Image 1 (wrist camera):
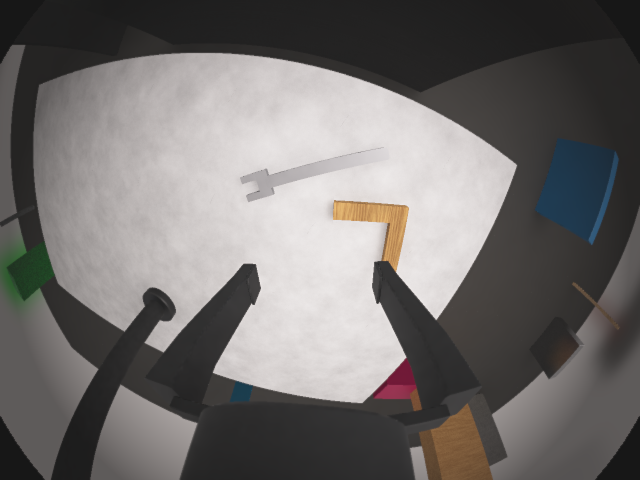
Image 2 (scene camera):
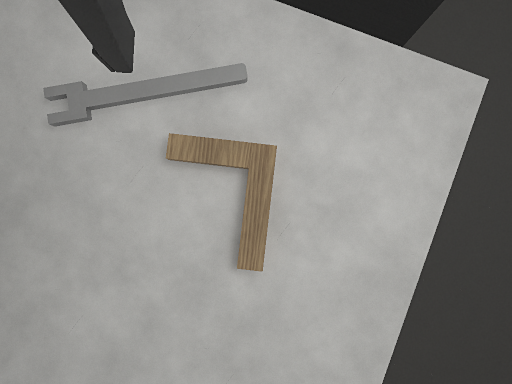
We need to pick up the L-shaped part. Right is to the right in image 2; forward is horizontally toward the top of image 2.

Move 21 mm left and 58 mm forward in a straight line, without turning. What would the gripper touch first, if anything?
Nothing
